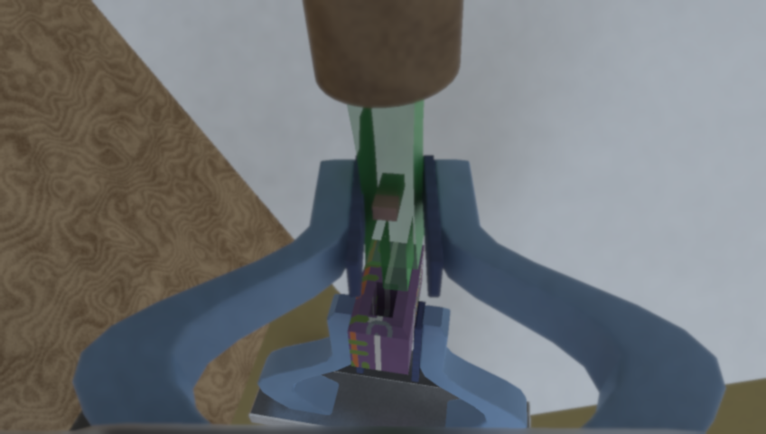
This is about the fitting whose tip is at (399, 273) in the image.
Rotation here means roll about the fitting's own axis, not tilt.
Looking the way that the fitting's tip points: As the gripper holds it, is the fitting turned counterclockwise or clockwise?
clockwise
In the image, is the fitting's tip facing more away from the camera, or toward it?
away
